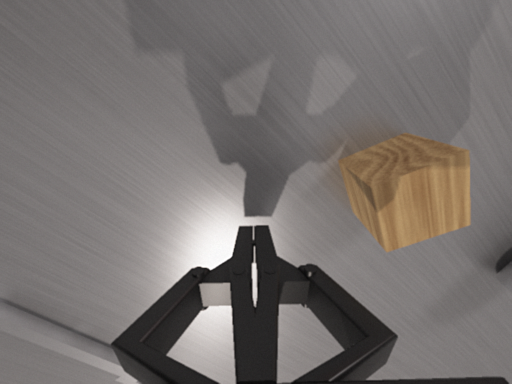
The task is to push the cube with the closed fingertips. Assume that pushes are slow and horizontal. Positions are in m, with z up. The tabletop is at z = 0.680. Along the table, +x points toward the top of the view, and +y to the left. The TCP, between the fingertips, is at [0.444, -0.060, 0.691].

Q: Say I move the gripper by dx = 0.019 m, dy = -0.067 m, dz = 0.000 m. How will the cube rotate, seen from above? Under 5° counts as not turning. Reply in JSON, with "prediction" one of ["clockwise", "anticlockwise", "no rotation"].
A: {"prediction": "anticlockwise"}
